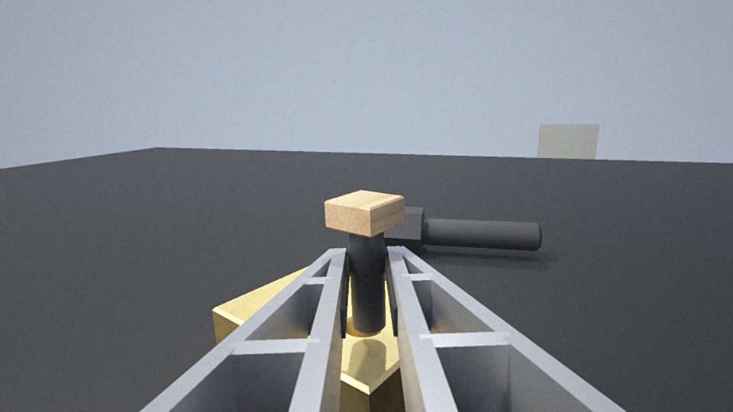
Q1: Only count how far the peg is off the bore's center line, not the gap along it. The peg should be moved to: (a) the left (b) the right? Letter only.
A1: a
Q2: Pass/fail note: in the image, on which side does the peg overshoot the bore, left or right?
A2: Right
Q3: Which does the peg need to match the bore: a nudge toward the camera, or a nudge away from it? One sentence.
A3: It needs a nudge away from the camera.
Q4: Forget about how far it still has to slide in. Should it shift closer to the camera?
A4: No
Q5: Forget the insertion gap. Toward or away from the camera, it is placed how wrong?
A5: Too much toward the camera
